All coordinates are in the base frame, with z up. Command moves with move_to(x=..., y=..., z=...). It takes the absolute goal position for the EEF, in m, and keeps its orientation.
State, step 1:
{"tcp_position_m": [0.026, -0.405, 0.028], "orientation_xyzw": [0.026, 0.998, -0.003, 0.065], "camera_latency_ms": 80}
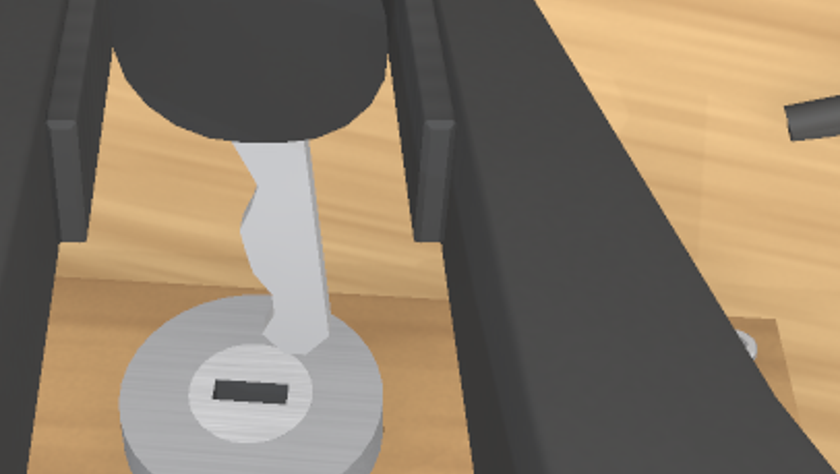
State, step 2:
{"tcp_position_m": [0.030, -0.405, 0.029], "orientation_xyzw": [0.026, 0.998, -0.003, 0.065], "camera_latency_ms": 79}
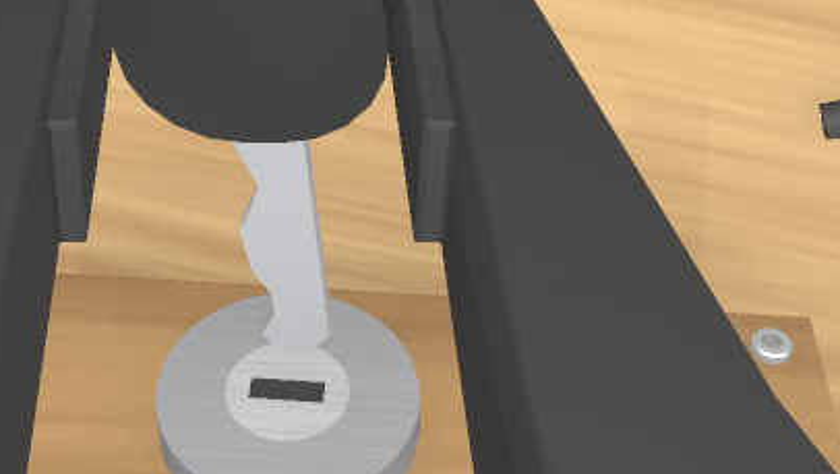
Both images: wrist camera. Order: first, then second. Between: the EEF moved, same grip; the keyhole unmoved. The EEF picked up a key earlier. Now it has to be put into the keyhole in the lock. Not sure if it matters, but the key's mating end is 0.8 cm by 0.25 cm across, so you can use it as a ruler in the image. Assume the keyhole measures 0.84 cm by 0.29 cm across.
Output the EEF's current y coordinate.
-0.405 m
